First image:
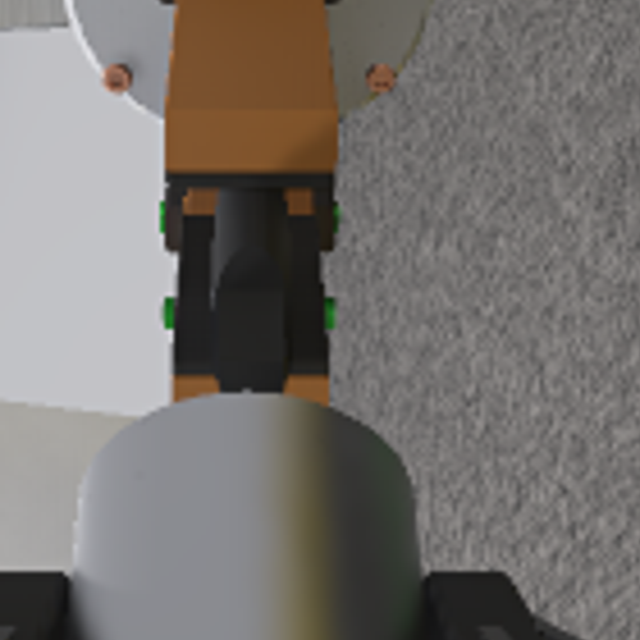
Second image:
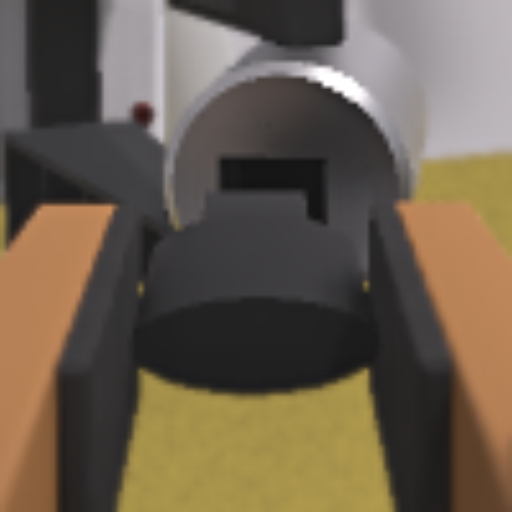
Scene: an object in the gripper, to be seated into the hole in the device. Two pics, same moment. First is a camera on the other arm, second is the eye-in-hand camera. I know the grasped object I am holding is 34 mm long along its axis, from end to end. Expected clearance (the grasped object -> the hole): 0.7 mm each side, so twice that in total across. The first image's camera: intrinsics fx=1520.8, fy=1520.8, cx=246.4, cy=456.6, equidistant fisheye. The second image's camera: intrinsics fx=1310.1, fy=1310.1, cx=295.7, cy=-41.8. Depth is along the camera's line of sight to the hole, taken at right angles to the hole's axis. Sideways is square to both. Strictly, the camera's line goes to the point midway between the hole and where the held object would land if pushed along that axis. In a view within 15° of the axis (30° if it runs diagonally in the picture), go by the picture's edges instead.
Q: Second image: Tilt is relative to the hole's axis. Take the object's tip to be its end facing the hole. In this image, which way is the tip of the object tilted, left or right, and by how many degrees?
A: Left, 9 degrees
